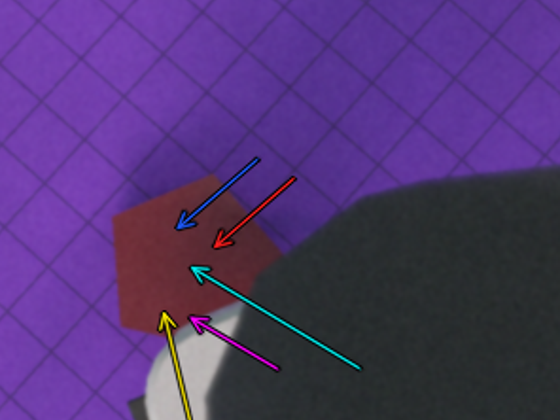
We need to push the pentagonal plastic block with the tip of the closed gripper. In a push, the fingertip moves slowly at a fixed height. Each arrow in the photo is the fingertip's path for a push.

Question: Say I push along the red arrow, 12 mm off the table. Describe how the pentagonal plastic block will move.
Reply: It slides along with almost no turn.
